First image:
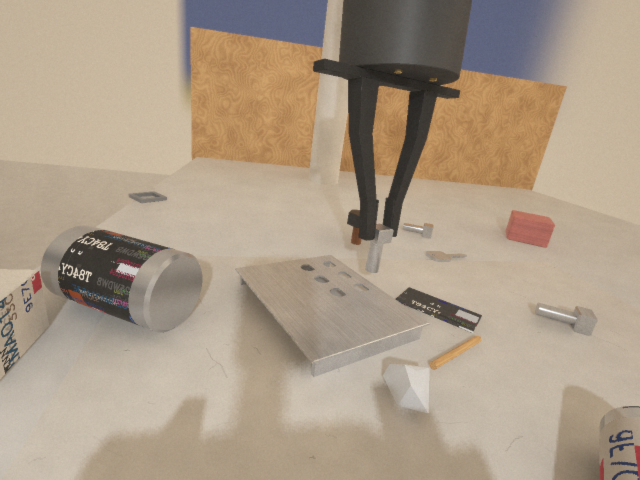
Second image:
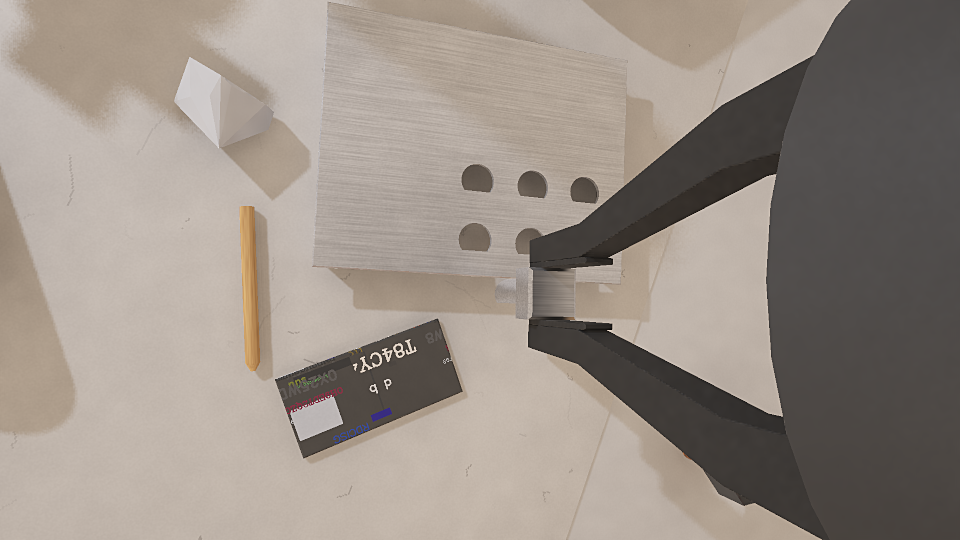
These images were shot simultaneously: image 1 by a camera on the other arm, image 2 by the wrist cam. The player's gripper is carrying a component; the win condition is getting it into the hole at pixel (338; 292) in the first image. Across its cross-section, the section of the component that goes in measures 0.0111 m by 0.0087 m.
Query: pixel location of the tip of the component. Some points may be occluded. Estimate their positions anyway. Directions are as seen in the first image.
[371, 270]
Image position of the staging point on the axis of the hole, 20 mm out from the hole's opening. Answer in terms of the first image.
[341, 267]
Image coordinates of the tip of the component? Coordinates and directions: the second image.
[509, 294]
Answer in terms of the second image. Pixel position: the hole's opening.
[477, 180]
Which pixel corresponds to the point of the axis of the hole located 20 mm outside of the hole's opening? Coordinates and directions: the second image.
[495, 169]
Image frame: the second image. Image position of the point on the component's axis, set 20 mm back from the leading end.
[530, 294]
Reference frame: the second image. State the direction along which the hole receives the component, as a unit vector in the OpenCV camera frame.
[-0.30, 0.04, 0.95]
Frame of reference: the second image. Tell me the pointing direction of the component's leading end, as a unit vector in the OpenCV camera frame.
[-0.30, 0.04, 0.95]
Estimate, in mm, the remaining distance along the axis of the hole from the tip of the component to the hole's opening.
6.2 mm
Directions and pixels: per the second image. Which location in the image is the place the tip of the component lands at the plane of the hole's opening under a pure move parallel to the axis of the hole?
[503, 294]
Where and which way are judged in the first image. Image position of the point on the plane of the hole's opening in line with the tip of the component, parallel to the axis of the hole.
[370, 276]
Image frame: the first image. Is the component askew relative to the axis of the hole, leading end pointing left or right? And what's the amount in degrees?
0°
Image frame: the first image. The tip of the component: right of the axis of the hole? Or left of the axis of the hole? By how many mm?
22.7 mm right
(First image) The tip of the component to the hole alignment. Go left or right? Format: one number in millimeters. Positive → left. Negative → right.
22.7
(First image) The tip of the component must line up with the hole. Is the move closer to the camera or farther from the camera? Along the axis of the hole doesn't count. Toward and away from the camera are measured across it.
closer
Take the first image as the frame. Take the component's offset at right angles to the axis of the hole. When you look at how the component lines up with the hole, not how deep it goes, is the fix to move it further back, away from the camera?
No
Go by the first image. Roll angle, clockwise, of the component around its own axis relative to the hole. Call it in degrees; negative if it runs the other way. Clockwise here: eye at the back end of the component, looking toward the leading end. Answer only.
-1
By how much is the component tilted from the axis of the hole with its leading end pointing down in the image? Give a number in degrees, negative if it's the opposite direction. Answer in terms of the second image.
0
